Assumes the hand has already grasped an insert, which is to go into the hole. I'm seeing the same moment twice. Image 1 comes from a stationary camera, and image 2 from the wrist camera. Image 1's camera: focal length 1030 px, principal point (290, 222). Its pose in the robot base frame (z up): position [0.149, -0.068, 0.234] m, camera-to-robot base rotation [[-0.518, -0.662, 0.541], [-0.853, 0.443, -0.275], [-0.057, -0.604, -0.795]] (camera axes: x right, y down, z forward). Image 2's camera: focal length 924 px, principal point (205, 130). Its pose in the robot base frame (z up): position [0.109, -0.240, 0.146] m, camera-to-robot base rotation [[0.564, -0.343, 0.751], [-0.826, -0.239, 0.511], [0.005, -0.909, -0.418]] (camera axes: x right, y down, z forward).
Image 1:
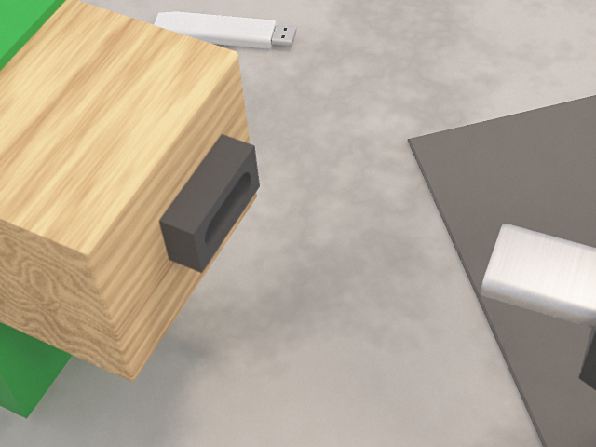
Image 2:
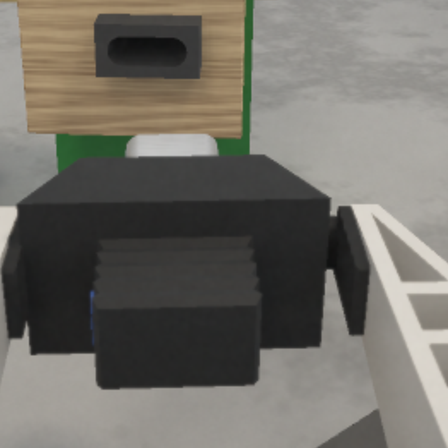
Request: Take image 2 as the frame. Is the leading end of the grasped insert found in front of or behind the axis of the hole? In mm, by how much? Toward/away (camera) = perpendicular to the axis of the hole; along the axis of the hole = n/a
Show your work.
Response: Image 2: tip at (171, 146), hole at (147, 51)
Image 1: tip at (491, 258), hole at (228, 209)
Let g be the gap along the axis, d the offset away from image 2's camera, and s the offset to the right in image 2
s ≈ 9.5 mm
In image 2 it looks 14.7 mm out along the axis: 0.36 g + 0.93 d - 0.06 s = 14.7
In image 1 it looks 49.4 mm out along the axis: 0.93 g + 0.26 d + 0.27 s = 49.4
Solving: g = 51.3 mm, d = -3.4 mm
So: In front, 3.4 mm
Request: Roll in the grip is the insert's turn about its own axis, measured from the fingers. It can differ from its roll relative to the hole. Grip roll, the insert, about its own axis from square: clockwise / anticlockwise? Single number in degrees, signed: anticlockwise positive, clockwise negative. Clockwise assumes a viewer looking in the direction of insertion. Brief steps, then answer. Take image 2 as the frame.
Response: Across its tip, its midline runs from (129, 146) to (214, 145)
Square in the fingers, that would run from (129, 146) to (214, 145)
So it's rolled about 0°
So: 0
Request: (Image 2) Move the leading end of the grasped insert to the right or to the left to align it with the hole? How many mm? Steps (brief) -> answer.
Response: Tip at (171, 146), hole at (147, 51)
Gap along the axis ≈ 51.4 mm
Pushed straight in, it lands at (190, 49)
Its miss has a component of 41.3 px to the right
Scale that way ≈ 4.33 px/mm
Offset = 41.3 / 4.33 = 9.5 mm
So: Left, 9.5 mm
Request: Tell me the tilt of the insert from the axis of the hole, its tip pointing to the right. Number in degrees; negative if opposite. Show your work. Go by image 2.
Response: Tip at (171, 146)
50 mm back along its center line: (176, 313)
If it were straight, that would be at (140, 311)
The difference has a component of 35.9 px to the right
At about 7.61 px/mm, that's 35.9 / 7.61 = 4.7 mm
Its rear end leans asin(4.7 / 50) = 5° that way, so its tip points to the left
So: -5
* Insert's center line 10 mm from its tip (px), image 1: (544, 273)
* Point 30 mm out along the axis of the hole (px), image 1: (365, 261)
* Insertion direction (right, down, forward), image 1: [-0.89, -0.33, 0.32]
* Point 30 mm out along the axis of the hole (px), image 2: (131, 102)
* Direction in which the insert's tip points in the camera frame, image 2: [-0.05, -0.42, 0.90]
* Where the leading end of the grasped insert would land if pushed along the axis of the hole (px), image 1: (252, 171)
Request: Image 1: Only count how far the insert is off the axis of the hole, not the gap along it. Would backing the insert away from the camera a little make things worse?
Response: Yes
